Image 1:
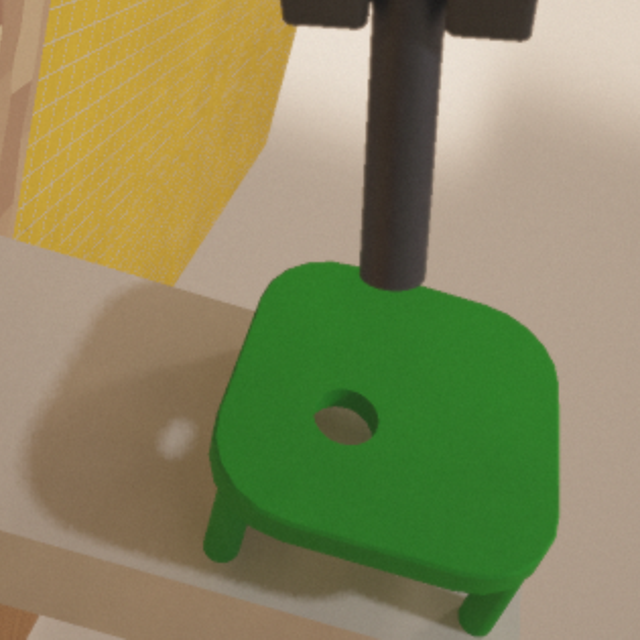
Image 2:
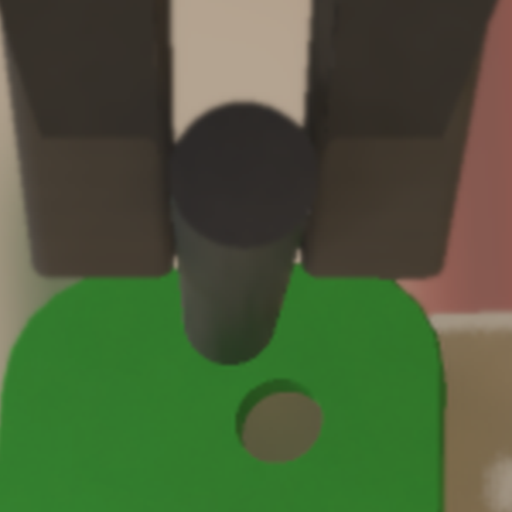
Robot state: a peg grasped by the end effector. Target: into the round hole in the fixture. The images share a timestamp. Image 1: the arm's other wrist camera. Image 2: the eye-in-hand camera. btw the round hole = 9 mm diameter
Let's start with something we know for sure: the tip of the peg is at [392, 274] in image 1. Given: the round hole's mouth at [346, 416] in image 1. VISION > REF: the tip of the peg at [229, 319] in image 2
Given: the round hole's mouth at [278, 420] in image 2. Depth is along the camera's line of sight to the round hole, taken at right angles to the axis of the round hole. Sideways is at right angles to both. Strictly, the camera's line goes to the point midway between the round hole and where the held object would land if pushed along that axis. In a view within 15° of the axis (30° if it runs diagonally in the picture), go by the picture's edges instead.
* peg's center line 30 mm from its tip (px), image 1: [408, 23]
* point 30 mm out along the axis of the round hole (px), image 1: [405, 257]
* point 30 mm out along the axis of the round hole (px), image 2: [213, 305]
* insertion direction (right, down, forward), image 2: [0.23, 0.28, 0.93]
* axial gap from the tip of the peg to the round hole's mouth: 2.7 cm
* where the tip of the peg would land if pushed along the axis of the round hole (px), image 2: [285, 420]
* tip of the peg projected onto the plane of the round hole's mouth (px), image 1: [341, 414]
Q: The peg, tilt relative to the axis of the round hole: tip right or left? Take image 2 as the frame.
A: left
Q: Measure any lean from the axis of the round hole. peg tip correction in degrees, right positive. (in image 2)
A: 5
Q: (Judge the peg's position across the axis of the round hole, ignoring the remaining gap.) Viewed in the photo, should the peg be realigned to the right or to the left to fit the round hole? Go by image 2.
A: Left
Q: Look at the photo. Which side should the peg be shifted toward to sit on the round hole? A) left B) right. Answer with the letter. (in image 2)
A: A
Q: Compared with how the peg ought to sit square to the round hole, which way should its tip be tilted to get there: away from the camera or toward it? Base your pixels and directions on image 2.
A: Toward it
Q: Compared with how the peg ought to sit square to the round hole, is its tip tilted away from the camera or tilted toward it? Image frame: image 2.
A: Away from the camera
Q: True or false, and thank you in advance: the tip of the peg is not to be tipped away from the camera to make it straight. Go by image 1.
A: False
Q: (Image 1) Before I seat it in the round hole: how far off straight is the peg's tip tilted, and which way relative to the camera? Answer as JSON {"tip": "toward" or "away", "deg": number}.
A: {"tip": "toward", "deg": 12}
